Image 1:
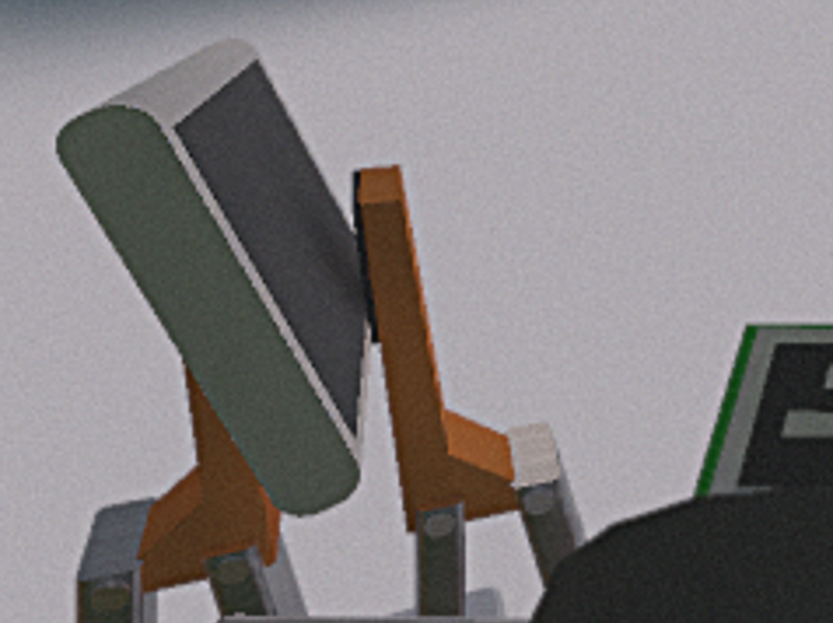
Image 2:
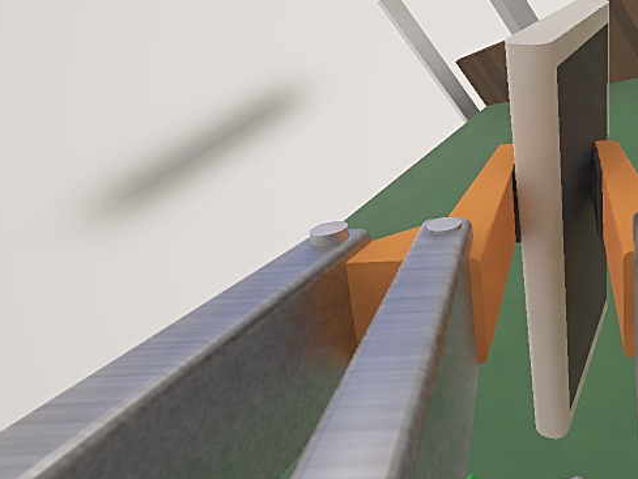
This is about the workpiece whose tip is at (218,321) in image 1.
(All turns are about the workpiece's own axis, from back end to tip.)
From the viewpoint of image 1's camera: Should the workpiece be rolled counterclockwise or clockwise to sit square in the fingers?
clockwise

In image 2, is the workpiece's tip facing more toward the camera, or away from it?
away

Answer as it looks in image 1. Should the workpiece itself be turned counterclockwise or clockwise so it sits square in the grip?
clockwise

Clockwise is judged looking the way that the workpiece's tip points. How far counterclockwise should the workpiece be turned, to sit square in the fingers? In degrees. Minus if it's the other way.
18

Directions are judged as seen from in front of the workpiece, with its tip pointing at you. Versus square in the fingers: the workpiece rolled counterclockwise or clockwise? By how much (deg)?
counterclockwise, 18 degrees
